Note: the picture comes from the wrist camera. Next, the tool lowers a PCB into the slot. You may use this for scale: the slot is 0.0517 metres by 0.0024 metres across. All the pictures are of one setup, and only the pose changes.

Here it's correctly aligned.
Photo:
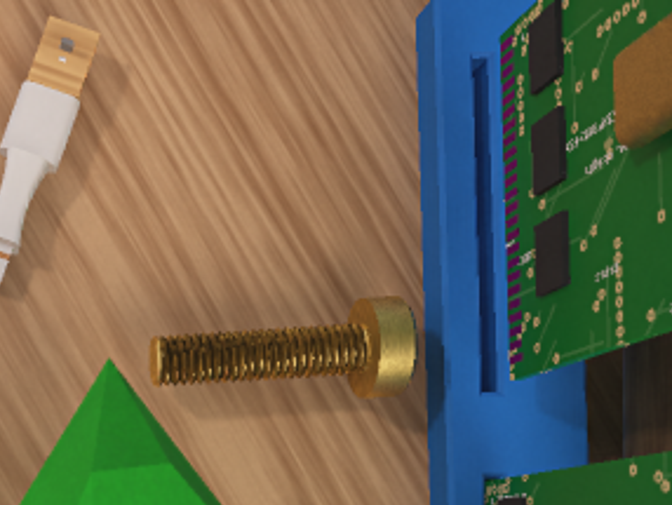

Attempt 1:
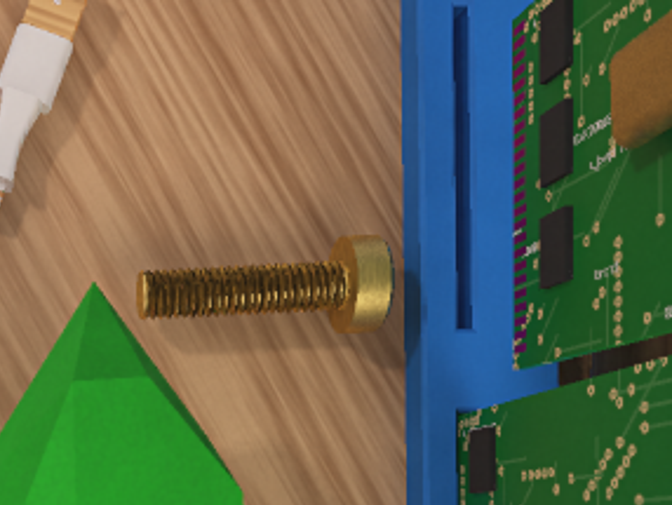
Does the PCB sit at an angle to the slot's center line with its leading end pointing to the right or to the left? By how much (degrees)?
right, 1°
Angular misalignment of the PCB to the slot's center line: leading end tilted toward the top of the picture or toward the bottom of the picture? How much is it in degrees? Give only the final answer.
up, 3°
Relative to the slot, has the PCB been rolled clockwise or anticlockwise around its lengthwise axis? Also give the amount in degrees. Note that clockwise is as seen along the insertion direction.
anticlockwise, 1°
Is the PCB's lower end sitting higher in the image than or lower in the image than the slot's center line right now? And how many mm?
lower, 9 mm

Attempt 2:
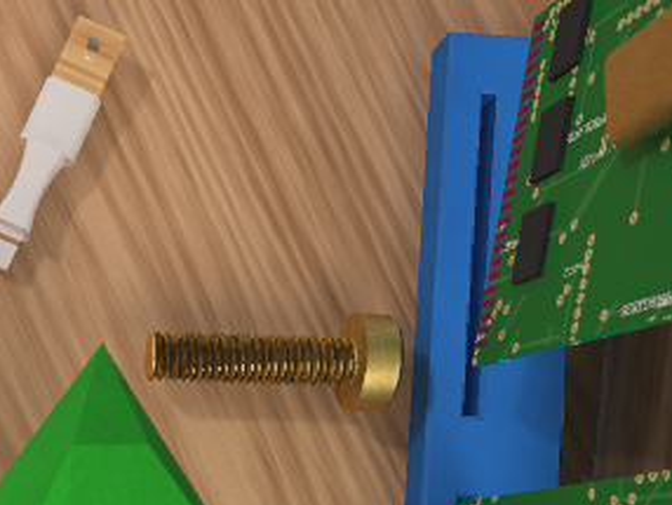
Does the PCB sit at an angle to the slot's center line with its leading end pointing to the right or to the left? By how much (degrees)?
0°
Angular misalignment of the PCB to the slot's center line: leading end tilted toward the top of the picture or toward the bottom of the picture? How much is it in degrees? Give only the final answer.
up, 4°
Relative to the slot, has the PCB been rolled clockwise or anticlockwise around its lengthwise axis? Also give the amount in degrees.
clockwise, 5°
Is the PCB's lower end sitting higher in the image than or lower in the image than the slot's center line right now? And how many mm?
higher, 5 mm
